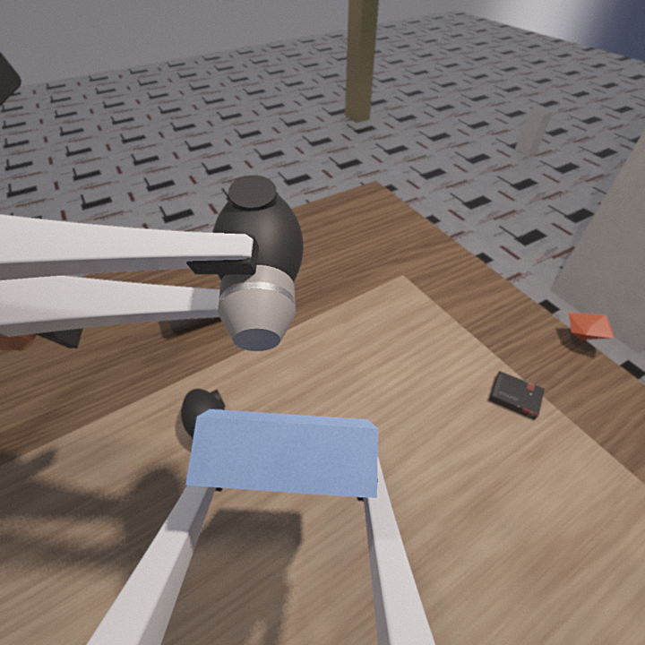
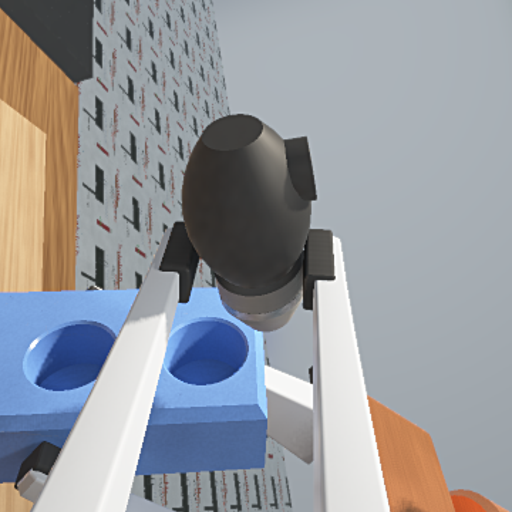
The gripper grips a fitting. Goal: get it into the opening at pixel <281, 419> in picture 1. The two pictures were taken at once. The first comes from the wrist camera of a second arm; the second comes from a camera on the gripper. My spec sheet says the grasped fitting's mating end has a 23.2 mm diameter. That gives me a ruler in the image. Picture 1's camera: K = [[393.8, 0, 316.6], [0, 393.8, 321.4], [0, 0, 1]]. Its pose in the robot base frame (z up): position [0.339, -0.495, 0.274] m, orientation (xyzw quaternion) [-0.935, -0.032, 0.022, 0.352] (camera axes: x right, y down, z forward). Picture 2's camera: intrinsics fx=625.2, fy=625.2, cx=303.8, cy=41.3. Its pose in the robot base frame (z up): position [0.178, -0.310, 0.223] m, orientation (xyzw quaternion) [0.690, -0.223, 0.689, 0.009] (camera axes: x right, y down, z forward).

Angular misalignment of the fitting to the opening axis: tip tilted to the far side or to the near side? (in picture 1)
Near side
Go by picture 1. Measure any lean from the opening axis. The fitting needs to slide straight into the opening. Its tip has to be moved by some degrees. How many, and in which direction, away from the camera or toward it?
12 degrees, away from the camera.
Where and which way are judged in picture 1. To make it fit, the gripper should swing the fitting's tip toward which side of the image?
Left
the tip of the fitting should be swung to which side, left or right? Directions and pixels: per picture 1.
left
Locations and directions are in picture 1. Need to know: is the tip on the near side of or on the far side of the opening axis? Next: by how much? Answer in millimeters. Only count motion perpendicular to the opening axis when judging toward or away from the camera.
Near side, 16 mm
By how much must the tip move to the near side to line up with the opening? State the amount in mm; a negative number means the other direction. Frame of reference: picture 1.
-16
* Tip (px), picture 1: (257, 340)
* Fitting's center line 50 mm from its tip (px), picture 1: (258, 217)
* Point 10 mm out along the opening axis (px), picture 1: (284, 387)
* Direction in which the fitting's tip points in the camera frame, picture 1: [0.07, 0.85, -0.52]
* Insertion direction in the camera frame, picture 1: [-0.06, 0.94, -0.35]
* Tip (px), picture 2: (268, 309)
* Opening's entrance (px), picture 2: (205, 348)
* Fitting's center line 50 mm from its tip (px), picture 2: (238, 160)
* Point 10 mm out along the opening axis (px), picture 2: (205, 320)
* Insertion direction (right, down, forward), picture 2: [-0.06, 0.95, 0.32]
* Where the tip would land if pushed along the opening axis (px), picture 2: (265, 368)
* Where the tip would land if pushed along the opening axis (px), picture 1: (248, 410)
